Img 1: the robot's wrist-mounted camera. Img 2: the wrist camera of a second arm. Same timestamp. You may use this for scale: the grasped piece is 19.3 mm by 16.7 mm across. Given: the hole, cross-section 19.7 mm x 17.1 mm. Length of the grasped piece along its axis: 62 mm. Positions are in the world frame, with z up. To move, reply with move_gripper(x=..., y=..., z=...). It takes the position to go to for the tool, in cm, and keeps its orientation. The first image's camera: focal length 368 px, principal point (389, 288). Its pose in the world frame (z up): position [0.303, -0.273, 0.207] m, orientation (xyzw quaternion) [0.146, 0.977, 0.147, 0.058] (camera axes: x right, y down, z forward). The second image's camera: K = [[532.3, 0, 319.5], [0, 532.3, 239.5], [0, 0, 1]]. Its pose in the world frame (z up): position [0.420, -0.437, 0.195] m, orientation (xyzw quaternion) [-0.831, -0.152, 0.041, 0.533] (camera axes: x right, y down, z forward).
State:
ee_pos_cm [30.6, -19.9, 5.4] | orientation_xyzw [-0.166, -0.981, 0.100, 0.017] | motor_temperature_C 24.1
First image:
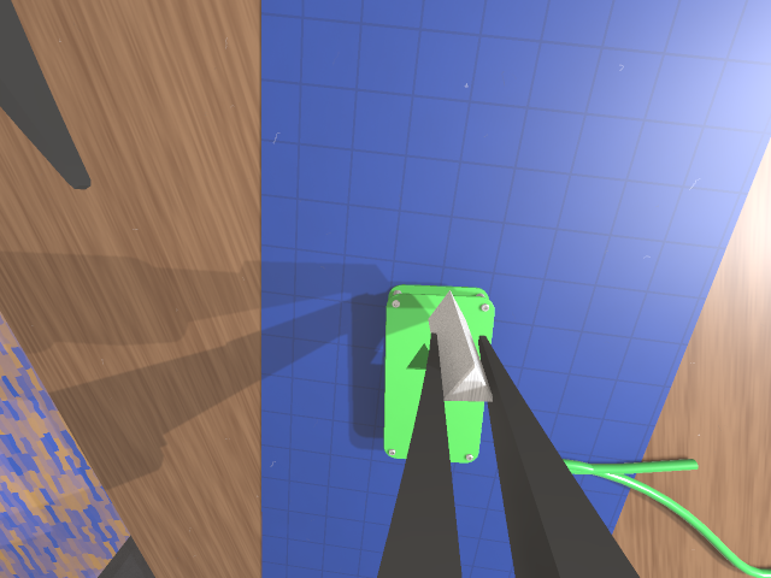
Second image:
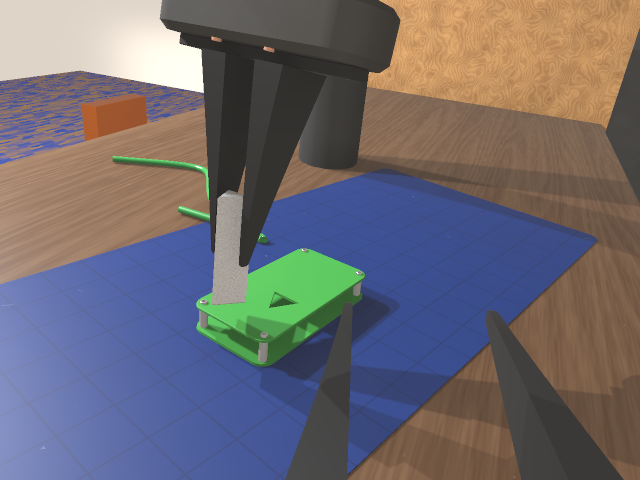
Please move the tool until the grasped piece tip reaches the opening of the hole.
move_gripper(x=32.8, y=-16.7, z=4.2)
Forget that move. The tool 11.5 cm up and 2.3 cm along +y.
move_gripper(x=30.6, y=-17.6, z=16.9)
